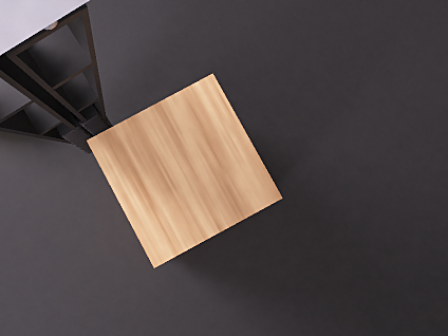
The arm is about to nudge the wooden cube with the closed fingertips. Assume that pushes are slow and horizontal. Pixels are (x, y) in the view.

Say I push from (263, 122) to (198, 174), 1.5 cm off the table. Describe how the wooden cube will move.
It slides along with almost no turn.
